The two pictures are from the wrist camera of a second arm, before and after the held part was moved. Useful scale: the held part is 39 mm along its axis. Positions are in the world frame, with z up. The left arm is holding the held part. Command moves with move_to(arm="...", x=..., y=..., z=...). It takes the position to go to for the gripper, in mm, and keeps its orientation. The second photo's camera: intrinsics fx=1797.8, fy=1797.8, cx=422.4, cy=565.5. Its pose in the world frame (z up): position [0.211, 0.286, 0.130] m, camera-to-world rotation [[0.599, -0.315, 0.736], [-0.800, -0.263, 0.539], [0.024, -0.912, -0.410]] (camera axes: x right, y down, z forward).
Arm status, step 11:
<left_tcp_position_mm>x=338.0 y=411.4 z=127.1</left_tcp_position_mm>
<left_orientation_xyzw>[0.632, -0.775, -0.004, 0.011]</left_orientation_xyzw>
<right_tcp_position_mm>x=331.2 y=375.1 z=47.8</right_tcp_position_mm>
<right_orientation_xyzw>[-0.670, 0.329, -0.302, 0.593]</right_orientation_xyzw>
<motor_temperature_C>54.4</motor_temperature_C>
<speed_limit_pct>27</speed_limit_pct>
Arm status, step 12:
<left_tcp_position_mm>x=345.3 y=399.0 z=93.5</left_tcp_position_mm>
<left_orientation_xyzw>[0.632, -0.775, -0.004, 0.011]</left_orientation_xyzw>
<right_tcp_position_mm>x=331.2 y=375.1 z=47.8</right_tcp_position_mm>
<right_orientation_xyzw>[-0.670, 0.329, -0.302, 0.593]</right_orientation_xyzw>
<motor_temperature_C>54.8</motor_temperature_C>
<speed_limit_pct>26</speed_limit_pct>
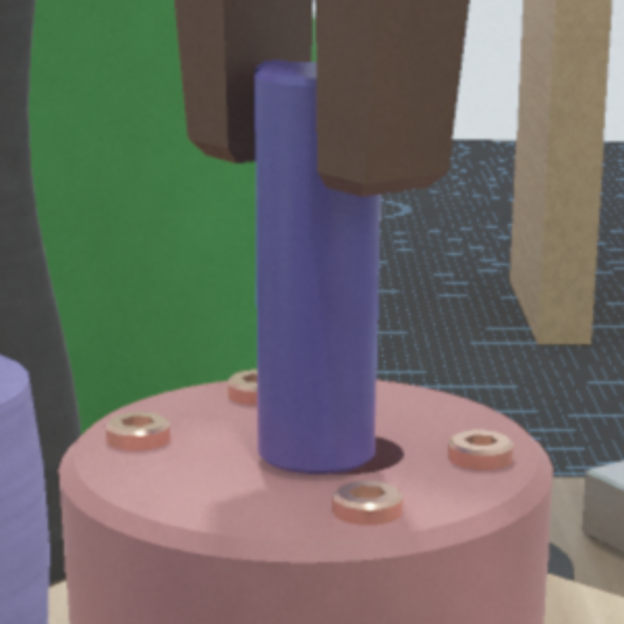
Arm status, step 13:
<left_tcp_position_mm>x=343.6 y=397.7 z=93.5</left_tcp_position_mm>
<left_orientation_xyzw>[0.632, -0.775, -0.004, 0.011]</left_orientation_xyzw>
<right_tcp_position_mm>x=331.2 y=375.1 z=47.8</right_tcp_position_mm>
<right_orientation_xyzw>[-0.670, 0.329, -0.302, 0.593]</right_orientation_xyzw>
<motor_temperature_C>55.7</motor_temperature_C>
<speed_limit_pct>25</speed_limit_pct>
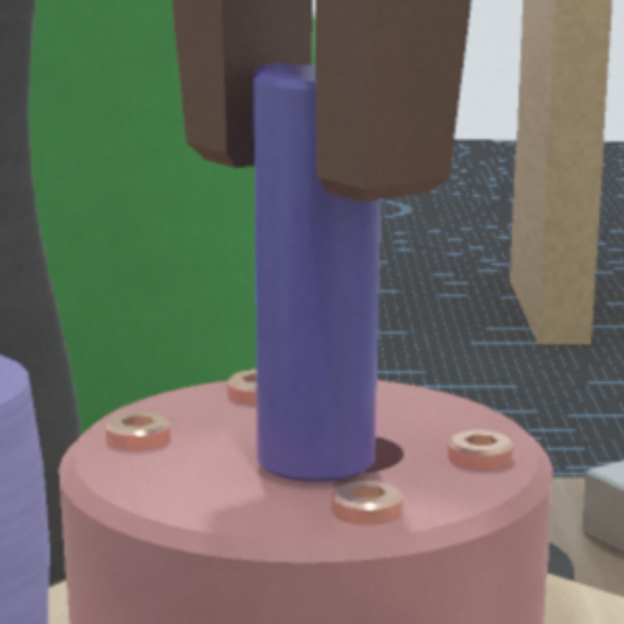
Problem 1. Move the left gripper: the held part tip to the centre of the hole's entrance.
move_to(arm="left", x=348.9, y=398.3, z=93.0)
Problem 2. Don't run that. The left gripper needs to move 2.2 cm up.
move_to(arm="left", x=343.6, y=397.7, z=115.5)
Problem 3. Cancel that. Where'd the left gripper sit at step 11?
x=338.0 y=411.4 z=127.1
